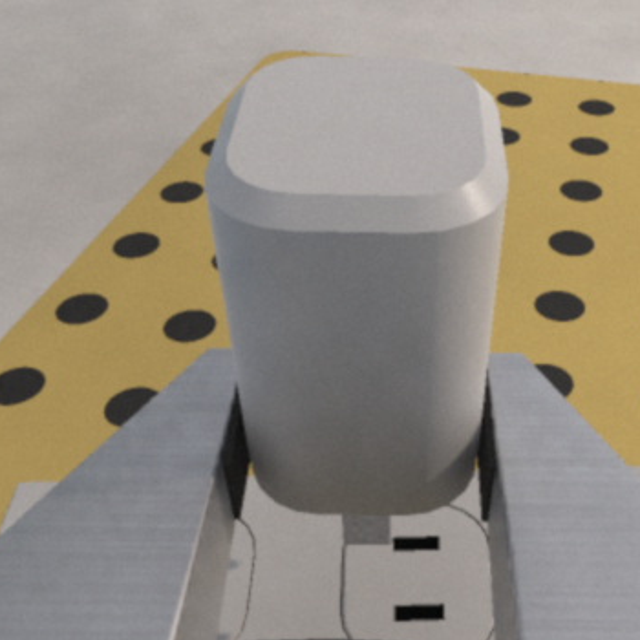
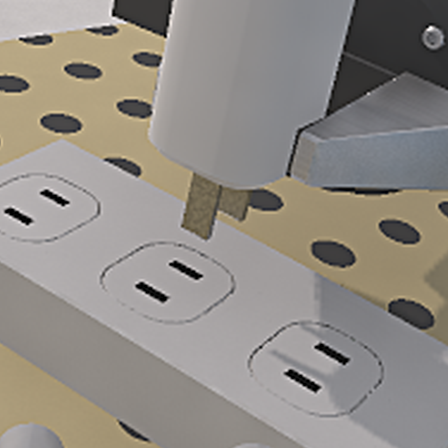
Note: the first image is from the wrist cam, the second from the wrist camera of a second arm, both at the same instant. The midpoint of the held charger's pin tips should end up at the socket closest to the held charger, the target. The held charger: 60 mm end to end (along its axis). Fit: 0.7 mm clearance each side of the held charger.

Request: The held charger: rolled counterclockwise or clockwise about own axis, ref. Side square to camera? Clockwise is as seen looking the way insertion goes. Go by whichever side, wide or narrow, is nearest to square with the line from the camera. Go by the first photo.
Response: Clockwise
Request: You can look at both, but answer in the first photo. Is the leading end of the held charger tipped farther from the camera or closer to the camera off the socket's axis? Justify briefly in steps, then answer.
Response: Leading end at (368, 504)
50 mm back along its center line: (362, 204)
If it were straight, that would be at (351, 194)
The difference has a component of 9.6 px closer to the camera
At about 5.1 px/mm, that's 9.6 / 5.1 = 1.9 mm
Its back end leans asin(1.9 / 50) = 2° that way, so its leading end points farther from the camera
Answer: Farther
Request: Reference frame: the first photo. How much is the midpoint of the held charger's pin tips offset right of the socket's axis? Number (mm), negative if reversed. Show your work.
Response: Leading end at (368, 504), socket at (417, 576)
Gap along the axis ≈ 18.1 mm
Pushed straight in, it lands at (373, 578)
Its miss has a component of 44.7 px left
Scale that way ≈ 6.41 px/mm
Offset = 44.7 / 6.41 = 7.0 mm
Answer: -7.0
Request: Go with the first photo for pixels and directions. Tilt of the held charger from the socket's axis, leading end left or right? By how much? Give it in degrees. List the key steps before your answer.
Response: Leading end at (368, 504)
50 mm back along its center line: (362, 204)
If it were straight, that would be at (351, 194)
The difference has a component of 10.8 px right
At about 9.78 px/mm, that's 10.8 / 9.78 = 1.1 mm
Its back end leans asin(1.1 / 50) = 1° that way, so its leading end points left
Answer: Left, 1 deg
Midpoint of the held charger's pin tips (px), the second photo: (213, 224)
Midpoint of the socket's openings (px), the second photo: (169, 280)
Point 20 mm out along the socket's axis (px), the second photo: (187, 202)
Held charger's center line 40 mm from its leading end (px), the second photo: (255, 42)
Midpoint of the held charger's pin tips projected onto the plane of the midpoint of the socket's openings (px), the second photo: (195, 295)
